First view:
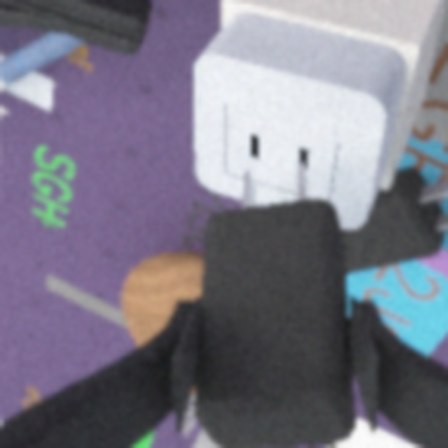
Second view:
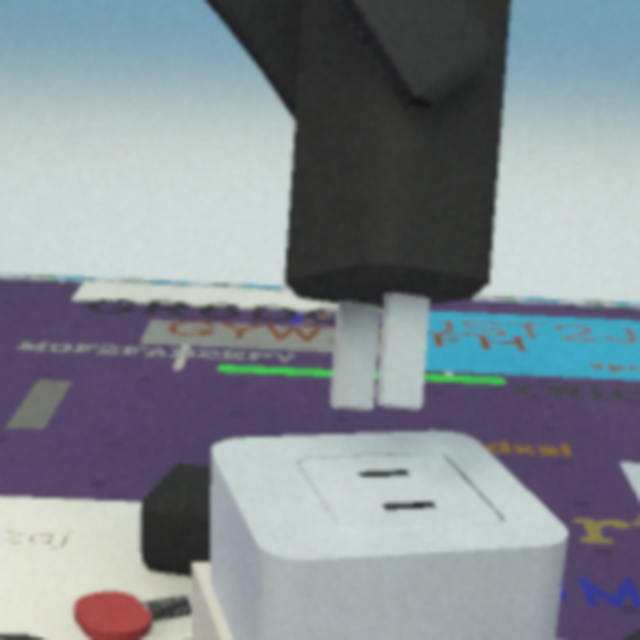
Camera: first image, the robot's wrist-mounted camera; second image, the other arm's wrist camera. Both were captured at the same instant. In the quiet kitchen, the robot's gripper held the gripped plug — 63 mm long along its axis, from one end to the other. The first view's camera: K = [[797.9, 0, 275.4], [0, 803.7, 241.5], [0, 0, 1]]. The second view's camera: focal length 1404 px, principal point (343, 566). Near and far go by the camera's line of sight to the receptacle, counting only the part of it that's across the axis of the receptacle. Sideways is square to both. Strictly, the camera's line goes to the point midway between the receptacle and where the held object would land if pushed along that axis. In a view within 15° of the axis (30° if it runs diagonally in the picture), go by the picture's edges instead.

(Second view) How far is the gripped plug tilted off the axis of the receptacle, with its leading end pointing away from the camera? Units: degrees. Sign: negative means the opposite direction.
-21

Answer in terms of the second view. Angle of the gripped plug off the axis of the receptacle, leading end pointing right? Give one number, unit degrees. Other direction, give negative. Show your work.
Leading end at (374, 408)
30 mm back along its center line: (390, 191)
If it were straight, that would be at (387, 188)
The difference has a component of 2.0 px right
At about 7.43 px/mm, that's 2.0 / 7.43 = 0.3 mm
Its back end leans asin(0.3 / 30) = 1° that way, so its leading end points left
=> -1

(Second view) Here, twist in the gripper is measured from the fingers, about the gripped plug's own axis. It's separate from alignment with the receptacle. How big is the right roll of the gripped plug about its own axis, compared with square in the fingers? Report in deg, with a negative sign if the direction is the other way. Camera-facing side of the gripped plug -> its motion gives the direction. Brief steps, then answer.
Across its leading end, its midline runs from (355, 406) to (393, 410)
Square in the fingers, that would run from (353, 406) to (395, 410)
So it's rolled about 12° right
=> 12

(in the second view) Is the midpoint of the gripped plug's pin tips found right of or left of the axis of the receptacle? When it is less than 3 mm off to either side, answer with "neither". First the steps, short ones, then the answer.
Leading end at (374, 408), receptacle at (396, 489)
Gap along the axis ≈ 11.0 mm
Pushed straight in, it lands at (370, 482)
Its miss has a component of 26.4 px left
Scale that way ≈ 7.05 px/mm
Offset = 26.4 / 7.05 = 3.7 mm
=> left

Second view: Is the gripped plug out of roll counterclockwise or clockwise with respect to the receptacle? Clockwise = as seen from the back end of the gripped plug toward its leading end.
counterclockwise

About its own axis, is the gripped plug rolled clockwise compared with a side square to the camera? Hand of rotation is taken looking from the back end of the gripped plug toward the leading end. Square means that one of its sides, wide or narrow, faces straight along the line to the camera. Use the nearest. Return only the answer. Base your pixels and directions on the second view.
no
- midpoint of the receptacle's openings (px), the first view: (278, 153)
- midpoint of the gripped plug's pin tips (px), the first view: (276, 174)
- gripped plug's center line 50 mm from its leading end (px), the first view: (276, 366)
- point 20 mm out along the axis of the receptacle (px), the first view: (249, 205)
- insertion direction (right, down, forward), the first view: [0.34, -0.66, 0.67]
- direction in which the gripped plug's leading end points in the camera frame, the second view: [-0.07, 1.00, 0.05]
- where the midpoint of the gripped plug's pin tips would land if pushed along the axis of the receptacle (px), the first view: (291, 147)

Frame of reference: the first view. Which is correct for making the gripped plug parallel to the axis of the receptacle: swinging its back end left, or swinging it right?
left

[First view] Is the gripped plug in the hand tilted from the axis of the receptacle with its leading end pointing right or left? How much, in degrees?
left, 21°
